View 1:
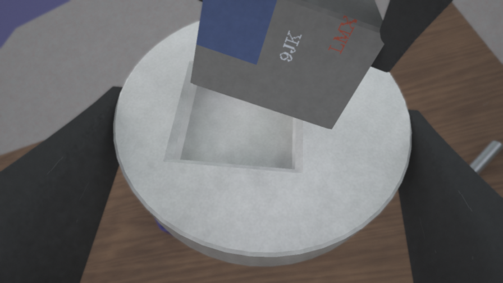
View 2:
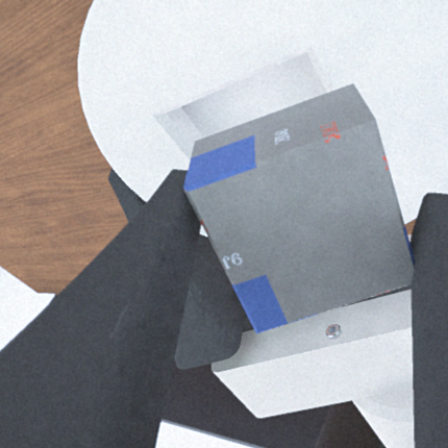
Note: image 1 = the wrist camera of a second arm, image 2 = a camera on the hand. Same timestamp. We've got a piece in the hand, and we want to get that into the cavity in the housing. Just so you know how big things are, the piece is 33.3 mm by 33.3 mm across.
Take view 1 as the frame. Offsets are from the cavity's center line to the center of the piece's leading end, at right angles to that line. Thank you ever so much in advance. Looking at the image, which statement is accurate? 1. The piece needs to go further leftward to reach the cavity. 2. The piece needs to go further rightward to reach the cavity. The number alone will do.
1

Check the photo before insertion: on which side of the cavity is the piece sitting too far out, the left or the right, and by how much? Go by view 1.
The right, 8.3 mm

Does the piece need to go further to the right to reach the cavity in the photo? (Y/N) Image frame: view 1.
N

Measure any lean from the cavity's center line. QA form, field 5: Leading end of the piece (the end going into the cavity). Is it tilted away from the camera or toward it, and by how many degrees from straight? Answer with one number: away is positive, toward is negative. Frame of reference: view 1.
-15°

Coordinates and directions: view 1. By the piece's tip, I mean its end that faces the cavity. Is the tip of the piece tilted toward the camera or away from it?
toward

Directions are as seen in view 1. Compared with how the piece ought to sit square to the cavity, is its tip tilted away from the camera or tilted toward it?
Toward it

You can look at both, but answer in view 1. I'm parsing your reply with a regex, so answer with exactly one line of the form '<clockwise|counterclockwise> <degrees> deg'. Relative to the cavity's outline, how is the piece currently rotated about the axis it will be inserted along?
clockwise 7 deg

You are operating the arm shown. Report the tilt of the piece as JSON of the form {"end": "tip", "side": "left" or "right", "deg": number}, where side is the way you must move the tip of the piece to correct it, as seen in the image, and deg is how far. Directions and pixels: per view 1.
{"end": "tip", "side": "right", "deg": 14}

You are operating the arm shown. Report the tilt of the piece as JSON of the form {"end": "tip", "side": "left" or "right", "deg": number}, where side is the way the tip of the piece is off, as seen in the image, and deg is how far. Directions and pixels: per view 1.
{"end": "tip", "side": "left", "deg": 14}

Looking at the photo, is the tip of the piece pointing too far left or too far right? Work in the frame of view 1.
It's pointing too far left.

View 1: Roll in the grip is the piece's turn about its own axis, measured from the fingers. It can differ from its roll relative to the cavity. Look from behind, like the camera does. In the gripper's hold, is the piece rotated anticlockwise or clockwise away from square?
It's rotated anticlockwise by 23 degrees.

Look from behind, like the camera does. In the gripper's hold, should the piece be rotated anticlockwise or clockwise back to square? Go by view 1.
It should be rotated clockwise by 23 degrees.
